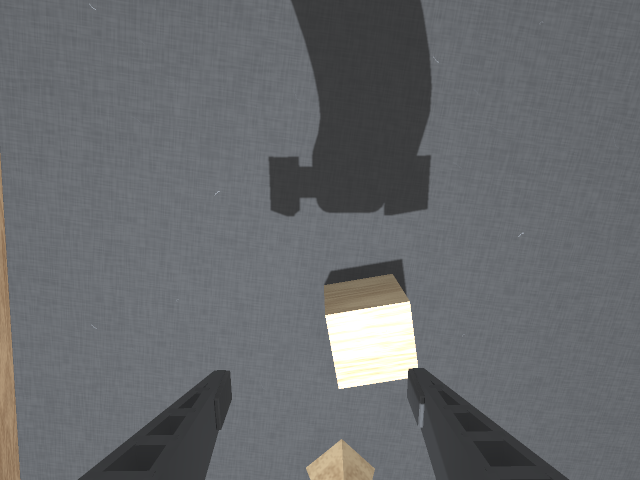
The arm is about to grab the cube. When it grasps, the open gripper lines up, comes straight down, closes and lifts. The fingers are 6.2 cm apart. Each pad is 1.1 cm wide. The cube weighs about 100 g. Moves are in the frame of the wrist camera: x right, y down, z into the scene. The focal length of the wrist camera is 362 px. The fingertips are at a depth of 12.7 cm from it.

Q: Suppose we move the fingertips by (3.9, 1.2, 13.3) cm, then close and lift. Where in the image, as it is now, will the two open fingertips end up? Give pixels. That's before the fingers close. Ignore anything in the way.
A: (331, 327) and (417, 326)

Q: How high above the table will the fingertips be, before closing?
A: 3.4 cm

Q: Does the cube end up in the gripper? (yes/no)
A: no

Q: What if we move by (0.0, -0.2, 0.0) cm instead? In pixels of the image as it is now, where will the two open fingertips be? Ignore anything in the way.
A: (231, 379) and (407, 377)

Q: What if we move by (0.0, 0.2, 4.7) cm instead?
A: (255, 349) and (383, 347)

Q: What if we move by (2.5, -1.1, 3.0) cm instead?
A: (305, 331) and (447, 330)

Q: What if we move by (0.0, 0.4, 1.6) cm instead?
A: (241, 378) and (397, 377)

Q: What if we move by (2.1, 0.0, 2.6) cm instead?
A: (296, 359) and (441, 358)

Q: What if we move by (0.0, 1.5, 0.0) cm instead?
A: (231, 428) and (407, 425)

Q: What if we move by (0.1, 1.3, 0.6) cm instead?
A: (236, 413) and (404, 411)

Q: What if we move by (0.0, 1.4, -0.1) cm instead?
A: (230, 427) and (408, 425)
